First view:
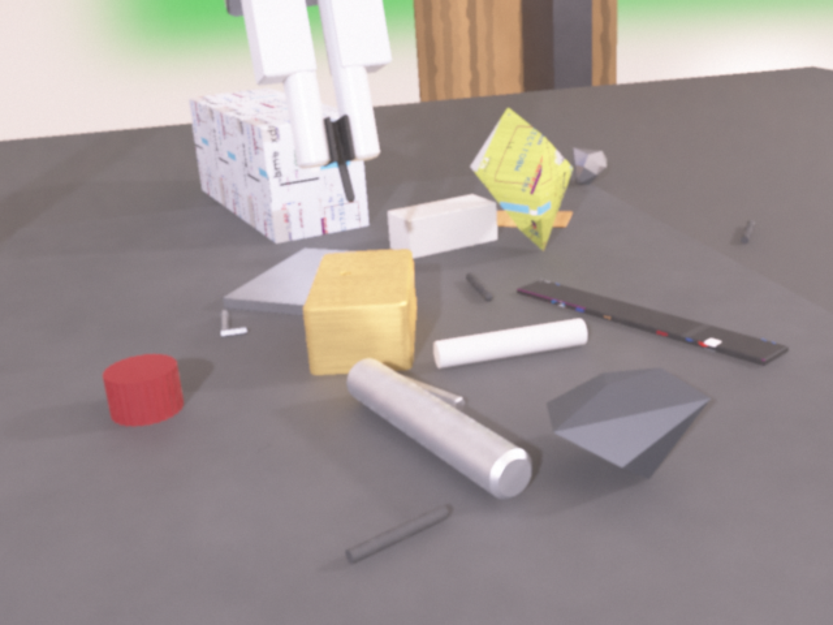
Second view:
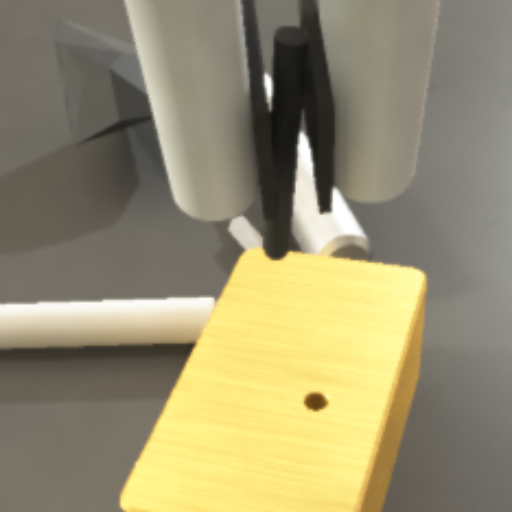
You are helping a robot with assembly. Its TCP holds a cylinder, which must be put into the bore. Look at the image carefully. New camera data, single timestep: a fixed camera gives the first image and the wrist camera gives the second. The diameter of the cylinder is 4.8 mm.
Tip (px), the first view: [351, 202]
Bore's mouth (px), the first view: [345, 273]
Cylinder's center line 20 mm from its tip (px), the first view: [341, 161]
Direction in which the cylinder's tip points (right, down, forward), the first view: [0.22, 0.92, 0.31]
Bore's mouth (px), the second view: [316, 401]
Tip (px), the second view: [275, 256]
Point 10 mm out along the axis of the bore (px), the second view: [314, 367]
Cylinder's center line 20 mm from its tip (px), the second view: [282, 156]
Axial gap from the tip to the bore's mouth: 35 mm
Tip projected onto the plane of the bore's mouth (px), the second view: [289, 394]
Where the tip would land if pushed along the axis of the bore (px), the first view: [358, 272]
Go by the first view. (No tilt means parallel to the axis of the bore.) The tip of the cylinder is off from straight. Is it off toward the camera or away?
toward
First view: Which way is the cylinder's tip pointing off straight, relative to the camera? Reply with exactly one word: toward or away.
toward
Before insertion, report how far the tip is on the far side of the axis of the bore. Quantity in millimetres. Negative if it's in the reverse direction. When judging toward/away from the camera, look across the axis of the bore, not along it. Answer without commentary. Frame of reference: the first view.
-1
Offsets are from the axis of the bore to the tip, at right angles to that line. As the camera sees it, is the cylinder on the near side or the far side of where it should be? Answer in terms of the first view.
the near side
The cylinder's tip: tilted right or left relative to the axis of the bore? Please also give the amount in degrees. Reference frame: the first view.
9° right
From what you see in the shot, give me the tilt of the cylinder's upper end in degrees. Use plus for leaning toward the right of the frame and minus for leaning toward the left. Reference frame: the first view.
-9°
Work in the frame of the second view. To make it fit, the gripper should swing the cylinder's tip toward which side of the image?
Right
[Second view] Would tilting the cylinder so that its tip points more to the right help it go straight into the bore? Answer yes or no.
yes
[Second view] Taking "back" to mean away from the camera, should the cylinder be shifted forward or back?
forward
